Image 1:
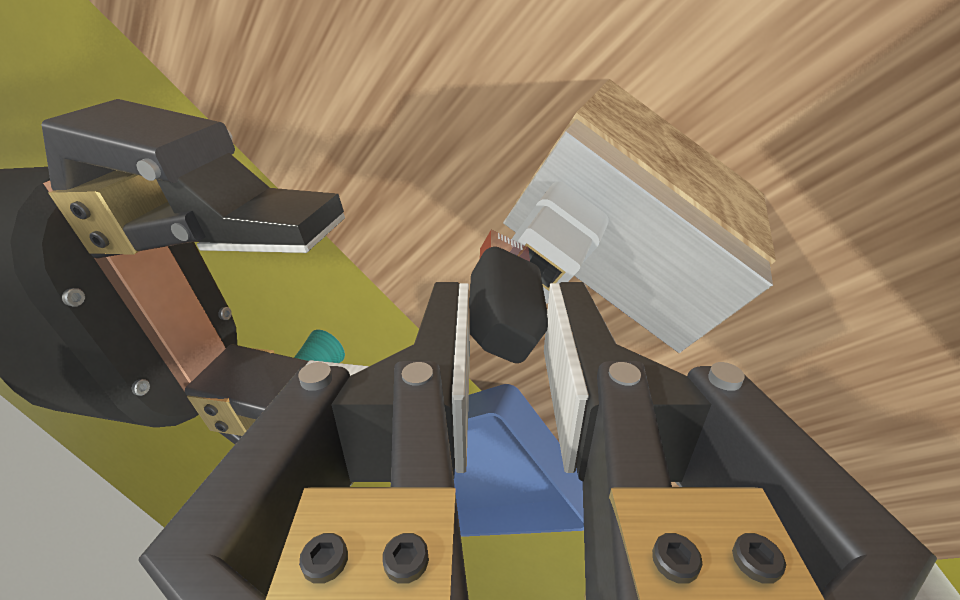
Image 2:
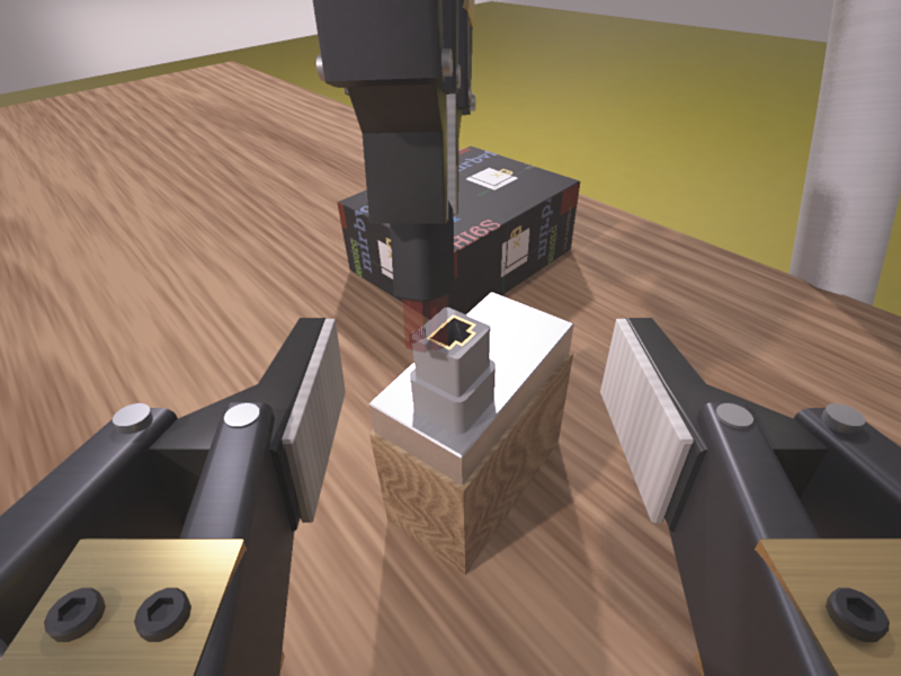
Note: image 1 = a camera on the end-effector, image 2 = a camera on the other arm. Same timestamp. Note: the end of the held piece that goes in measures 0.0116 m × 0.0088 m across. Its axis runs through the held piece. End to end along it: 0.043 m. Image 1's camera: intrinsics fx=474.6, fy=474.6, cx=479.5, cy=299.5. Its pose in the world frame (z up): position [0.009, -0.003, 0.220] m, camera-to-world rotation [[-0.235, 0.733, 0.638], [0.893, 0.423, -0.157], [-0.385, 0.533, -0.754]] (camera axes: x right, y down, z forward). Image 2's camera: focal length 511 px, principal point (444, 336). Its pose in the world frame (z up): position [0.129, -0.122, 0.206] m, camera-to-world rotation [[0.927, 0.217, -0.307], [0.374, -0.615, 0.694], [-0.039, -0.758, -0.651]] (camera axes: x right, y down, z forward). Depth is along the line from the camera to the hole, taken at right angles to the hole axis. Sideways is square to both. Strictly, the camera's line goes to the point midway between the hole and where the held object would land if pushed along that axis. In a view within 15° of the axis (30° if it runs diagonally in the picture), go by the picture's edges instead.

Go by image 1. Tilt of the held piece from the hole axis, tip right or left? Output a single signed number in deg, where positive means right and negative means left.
-18
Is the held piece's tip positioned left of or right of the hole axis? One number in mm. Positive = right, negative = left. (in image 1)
-11.1
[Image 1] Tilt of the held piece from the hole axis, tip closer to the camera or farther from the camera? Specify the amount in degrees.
Farther, 12 degrees
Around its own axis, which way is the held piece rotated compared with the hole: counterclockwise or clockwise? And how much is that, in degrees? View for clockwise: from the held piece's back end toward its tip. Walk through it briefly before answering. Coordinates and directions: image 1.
Across its tip, its midline runs from (485, 238) to (522, 256)
Matched to the hole, that would run from (485, 237) to (521, 256)
So it's rolled about 2° counterclockwise
=> Counterclockwise, 2 degrees
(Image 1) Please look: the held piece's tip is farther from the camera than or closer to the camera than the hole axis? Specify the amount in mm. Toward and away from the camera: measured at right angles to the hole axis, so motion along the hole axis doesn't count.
Closer, 0.9 mm
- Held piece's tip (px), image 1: (504, 247)
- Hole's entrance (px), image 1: (538, 267)
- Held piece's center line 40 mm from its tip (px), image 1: (508, 334)
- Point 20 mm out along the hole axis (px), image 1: (514, 305)
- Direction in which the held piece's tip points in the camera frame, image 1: [0.02, -0.54, 0.84]
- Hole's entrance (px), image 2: (451, 331)
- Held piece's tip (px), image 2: (427, 345)
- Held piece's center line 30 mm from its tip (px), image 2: (422, 239)
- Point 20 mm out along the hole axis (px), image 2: (449, 276)
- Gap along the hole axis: 2.6 mm
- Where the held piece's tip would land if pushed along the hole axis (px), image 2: (427, 351)
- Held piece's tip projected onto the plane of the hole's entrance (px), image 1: (507, 243)
